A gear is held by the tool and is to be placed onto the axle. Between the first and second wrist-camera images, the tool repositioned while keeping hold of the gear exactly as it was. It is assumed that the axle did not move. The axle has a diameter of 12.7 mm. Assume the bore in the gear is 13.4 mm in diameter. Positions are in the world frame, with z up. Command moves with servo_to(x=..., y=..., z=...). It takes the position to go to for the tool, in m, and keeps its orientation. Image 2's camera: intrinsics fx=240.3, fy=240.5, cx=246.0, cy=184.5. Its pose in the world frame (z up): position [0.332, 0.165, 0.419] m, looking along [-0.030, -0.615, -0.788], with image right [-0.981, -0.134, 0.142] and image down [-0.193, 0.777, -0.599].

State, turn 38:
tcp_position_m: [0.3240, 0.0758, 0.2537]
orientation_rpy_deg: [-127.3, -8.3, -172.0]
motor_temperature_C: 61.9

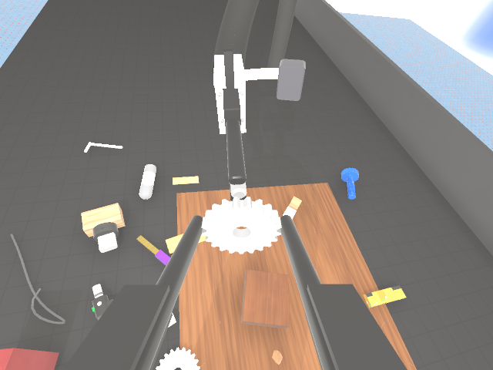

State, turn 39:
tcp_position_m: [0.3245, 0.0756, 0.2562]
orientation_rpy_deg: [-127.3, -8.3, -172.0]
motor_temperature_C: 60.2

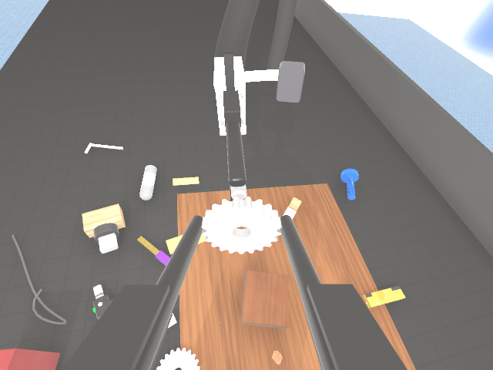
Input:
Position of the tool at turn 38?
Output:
[0.3240, 0.0758, 0.2537]
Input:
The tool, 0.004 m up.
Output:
servo_to(x=0.3245, y=0.0756, z=0.2602)
